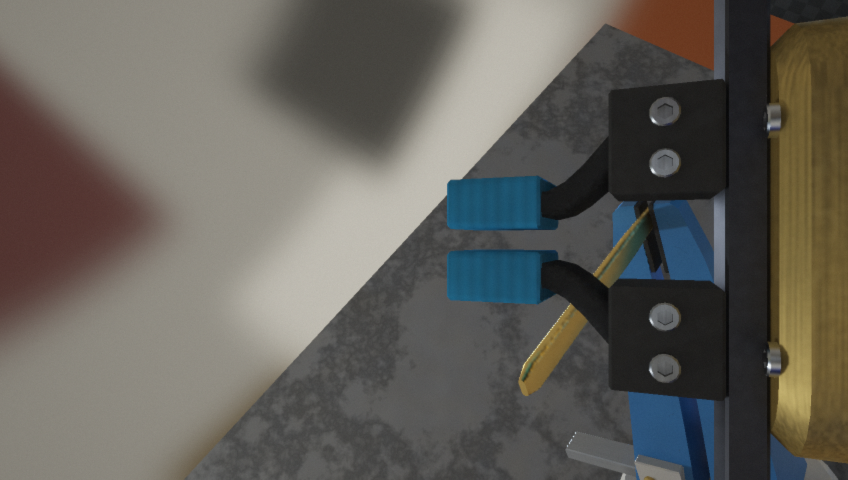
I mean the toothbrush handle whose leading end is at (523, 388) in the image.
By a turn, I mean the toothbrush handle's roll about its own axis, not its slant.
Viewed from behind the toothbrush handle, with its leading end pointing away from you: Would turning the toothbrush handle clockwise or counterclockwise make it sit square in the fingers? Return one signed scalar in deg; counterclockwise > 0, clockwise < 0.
-5
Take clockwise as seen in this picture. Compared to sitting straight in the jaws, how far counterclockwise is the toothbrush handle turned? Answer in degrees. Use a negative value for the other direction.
-5
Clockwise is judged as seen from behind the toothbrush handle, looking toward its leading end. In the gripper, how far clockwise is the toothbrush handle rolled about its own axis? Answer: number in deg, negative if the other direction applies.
-5
